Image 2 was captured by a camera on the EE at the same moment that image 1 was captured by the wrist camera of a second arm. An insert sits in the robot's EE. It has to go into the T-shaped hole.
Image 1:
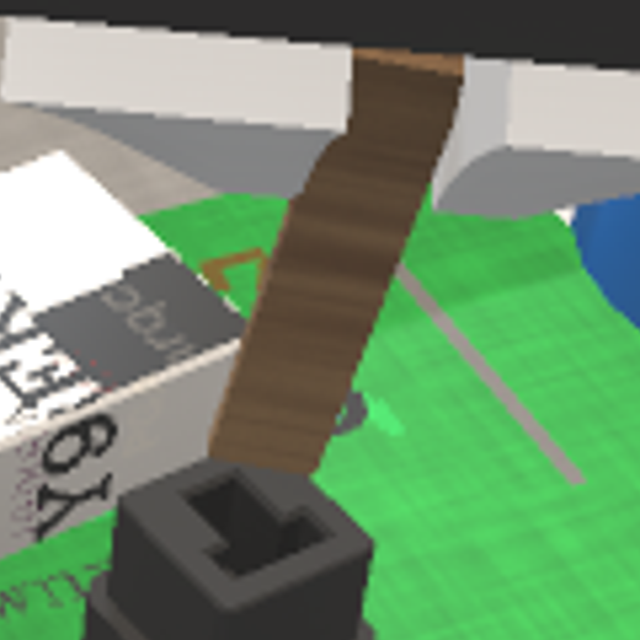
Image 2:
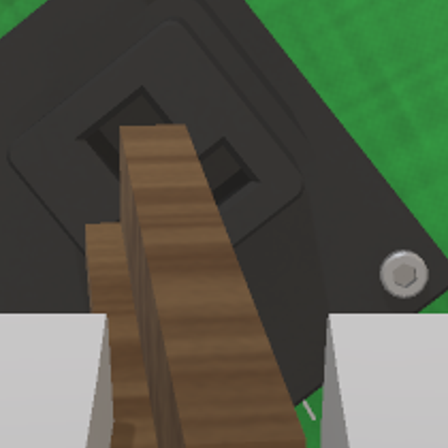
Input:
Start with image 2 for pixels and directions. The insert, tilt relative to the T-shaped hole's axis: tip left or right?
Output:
Left
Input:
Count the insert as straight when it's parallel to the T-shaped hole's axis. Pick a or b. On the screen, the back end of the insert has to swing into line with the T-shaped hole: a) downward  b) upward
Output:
b
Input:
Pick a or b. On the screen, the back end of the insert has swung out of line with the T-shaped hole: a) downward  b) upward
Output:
a
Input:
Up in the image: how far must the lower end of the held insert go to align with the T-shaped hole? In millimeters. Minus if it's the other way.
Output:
0
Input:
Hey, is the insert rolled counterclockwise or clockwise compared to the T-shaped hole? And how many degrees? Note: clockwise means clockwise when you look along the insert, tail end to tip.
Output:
Clockwise, 38°
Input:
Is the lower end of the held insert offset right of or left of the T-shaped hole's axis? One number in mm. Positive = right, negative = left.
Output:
0
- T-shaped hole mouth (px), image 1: (245, 519)
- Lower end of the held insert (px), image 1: (263, 425)
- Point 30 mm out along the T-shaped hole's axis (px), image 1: (282, 288)
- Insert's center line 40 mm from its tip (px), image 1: (368, 137)
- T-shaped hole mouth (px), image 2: (155, 171)
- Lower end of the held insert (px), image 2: (152, 191)
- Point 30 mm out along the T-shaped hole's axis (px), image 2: (137, 234)
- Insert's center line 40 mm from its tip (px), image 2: (208, 413)
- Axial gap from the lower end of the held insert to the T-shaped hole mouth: 13 mm
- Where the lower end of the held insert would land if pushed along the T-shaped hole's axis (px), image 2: (158, 168)
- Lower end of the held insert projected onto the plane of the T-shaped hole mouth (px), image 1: (248, 518)
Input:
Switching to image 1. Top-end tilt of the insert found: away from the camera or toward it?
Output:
The top end is tilted 8° toward the camera.
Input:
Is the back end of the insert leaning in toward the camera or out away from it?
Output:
toward
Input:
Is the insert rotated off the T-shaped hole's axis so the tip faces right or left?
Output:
Left
